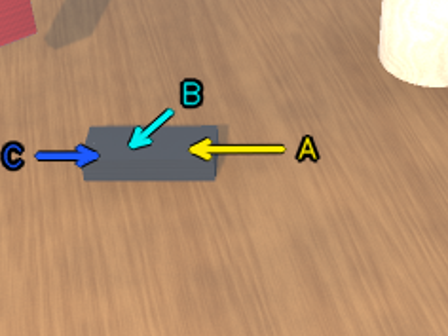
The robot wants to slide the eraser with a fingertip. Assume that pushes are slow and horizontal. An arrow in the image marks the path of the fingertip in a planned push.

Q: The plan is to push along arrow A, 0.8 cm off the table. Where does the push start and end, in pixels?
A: From (282, 149) to (193, 149)

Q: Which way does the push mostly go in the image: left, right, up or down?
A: left

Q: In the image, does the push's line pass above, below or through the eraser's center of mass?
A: Through it

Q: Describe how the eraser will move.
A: It slides along with almost no turn.
